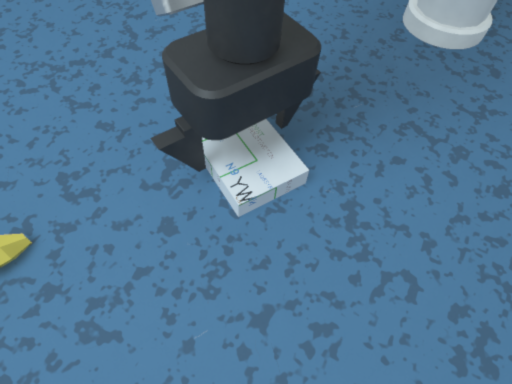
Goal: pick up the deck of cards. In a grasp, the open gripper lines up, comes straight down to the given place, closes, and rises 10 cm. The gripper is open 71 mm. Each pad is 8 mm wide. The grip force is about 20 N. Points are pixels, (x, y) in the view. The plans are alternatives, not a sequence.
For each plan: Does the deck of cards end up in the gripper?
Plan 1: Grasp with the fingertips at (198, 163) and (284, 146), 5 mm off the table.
Yes
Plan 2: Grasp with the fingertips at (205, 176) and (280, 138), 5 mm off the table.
Yes
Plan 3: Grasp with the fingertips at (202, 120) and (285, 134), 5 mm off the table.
No
